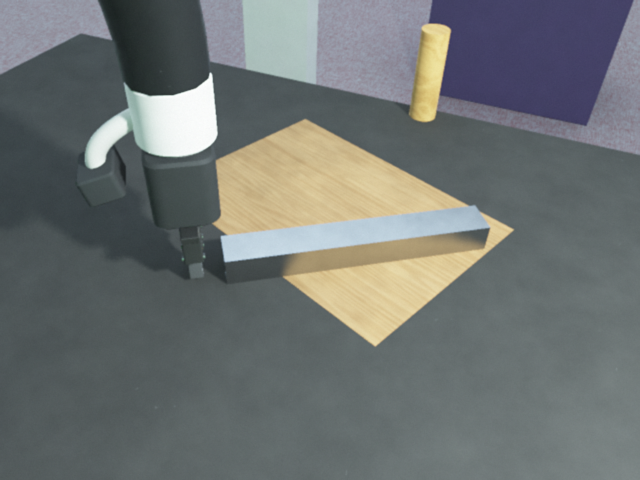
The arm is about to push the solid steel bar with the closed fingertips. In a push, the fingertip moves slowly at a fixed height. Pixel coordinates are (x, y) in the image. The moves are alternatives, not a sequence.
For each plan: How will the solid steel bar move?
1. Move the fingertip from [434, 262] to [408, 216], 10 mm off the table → It slides, and turns counterclockwise by about 25° (seen from above).
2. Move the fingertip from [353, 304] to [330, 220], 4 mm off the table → It slides, and turns clockwise by about 35° (seen from above).
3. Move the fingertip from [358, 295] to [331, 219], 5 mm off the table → It slides, and turns clockwise by about 35° (seen from above).
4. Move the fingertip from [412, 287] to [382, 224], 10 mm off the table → It slides, and turns counterclockwise by about 25° (seen from above).
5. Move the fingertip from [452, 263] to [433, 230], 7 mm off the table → It slides, and turns counterclockwise by about 15° (seen from above).
